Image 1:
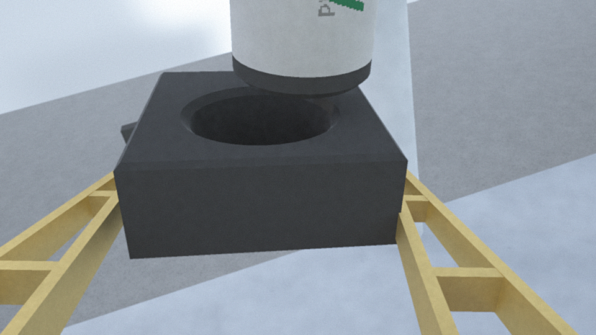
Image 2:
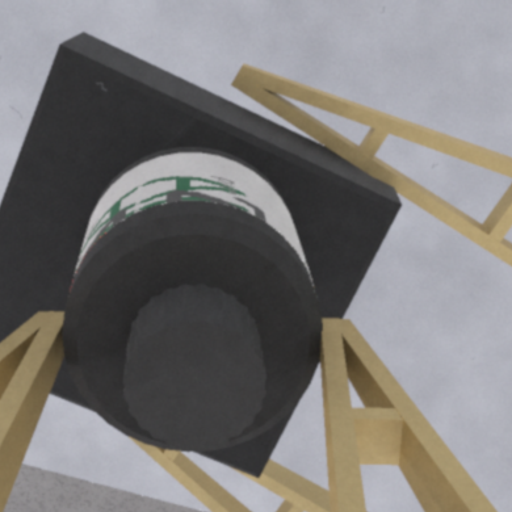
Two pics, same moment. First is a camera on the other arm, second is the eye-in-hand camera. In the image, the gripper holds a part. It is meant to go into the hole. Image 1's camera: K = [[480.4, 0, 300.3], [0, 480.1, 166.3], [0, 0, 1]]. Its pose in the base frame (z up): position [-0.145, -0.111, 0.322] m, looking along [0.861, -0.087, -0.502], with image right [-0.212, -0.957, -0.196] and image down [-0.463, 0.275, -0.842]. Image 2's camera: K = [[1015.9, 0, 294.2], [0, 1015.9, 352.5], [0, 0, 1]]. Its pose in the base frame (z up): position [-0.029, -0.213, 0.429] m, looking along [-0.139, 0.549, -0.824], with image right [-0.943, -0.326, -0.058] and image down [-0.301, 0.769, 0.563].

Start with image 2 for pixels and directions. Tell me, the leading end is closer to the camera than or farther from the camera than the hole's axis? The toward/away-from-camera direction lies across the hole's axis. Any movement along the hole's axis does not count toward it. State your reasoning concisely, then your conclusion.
Image 2: leading end at (192, 246), hole at (192, 292)
Image 1: leading end at (301, 73), hole at (261, 111)
Let g be the gap along the axis, d the offset away from image 2's camera, and s the offset to the right in image 2
s ≈ -1.9 mm
In image 2 it looks -7.4 mm out along the axis: 0.34 g + 0.94 d + 0.01 s = -7.4
In image 1 it looks 9.4 mm out along the axis: 0.93 g - 0.07 d - 0.36 s = 9.4
Solving: g = 8.5 mm, d = -10.9 mm
So: Closer

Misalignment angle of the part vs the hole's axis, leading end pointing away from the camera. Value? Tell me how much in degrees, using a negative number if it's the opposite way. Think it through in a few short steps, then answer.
If it were straight, the part would be seen about 17° from end-on
It's seen about 18° from end-on
Its tail end leans 18 - 17 = 1° farther from the camera, so its leading end points closer to the camera
So: -1

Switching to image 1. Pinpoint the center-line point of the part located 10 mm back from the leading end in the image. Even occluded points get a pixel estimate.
(302, 33)

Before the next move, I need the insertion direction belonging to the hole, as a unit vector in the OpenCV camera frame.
[-0.01, 0.88, 0.47]

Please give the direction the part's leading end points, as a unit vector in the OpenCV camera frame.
[-0.03, 0.84, 0.55]

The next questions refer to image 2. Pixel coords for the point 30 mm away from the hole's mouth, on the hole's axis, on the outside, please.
(176, 358)

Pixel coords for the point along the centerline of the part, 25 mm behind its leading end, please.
(193, 302)

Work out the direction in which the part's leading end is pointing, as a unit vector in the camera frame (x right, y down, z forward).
[-0.10, -0.41, 0.91]

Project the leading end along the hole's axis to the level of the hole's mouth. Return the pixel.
(196, 232)

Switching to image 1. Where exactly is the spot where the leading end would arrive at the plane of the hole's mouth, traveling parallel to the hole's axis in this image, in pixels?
(301, 105)
